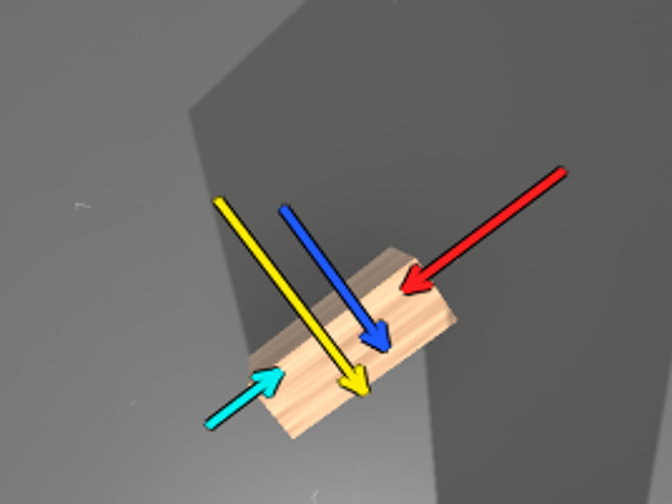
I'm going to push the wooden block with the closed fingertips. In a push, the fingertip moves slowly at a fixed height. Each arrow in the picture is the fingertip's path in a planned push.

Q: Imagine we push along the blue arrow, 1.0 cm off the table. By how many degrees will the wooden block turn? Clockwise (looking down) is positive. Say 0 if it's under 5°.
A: 39
